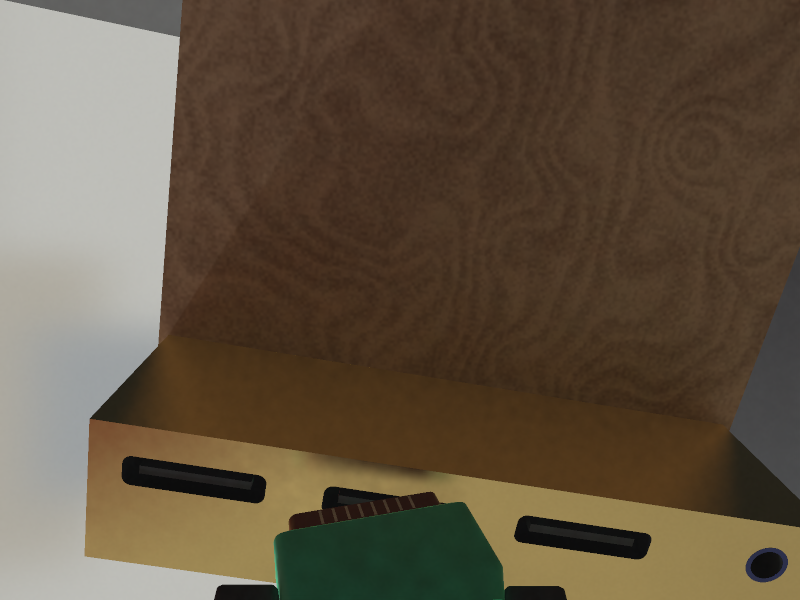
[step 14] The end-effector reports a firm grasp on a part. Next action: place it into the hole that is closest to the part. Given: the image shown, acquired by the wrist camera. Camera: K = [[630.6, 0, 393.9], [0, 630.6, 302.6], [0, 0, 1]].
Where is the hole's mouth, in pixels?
x=392, y=509

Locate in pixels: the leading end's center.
x=364, y=514

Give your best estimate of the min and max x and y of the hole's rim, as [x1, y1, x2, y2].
[322, 487, 461, 531]

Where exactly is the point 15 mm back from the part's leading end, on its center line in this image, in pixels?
x=385, y=575

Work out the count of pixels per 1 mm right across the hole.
5.0

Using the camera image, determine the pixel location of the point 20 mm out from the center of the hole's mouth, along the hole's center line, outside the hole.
x=392, y=582

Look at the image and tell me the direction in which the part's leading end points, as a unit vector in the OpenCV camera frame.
[-0.27, -0.35, 0.90]

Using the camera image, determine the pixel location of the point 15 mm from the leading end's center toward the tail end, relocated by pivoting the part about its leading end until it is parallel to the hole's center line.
x=360, y=573

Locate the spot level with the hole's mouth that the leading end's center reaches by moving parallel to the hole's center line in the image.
x=366, y=484

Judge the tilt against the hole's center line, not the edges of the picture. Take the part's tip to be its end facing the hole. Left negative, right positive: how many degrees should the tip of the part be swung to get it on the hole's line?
16°

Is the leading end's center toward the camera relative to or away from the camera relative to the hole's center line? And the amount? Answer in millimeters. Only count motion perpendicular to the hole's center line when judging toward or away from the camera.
Toward, 5.6 mm

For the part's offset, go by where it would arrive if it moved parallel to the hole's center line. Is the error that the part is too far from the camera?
No

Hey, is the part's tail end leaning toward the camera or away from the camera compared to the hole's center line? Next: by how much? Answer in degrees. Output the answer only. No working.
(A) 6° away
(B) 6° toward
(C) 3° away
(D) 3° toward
C

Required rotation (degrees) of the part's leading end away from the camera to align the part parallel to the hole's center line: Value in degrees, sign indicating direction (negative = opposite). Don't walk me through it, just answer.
3

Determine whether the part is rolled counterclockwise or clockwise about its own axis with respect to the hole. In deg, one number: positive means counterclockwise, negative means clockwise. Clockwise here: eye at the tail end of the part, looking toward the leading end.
9

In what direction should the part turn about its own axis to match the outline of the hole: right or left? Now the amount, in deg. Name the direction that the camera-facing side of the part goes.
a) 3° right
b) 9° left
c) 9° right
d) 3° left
c

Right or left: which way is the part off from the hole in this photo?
It's off to the left.

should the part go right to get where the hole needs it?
yes

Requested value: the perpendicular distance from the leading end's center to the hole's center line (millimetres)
7.7 mm
